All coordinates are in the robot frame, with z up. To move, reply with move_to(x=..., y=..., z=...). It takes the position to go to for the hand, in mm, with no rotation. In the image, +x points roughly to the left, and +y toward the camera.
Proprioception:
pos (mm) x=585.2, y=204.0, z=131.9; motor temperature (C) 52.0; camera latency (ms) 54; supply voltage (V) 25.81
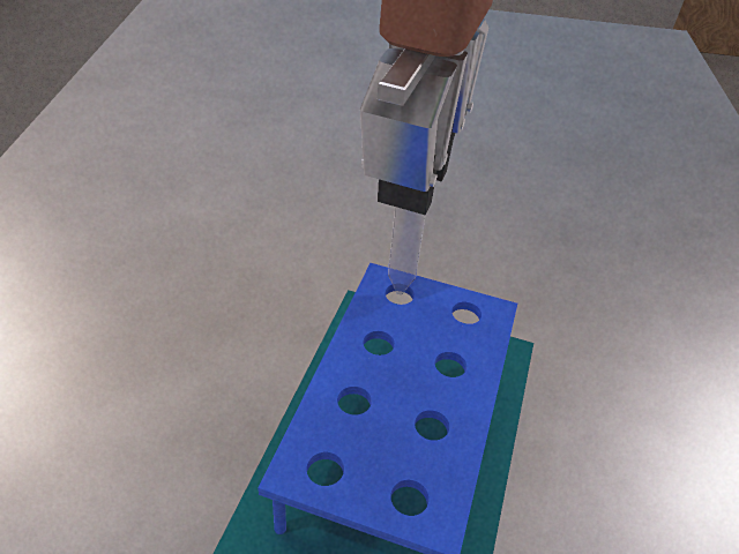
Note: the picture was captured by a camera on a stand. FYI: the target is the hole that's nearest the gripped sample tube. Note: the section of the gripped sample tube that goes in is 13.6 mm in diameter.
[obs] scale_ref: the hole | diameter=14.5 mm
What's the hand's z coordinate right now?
131.9 mm
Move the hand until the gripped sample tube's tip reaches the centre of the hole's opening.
move_to(x=584.9, y=202.6, z=129.4)
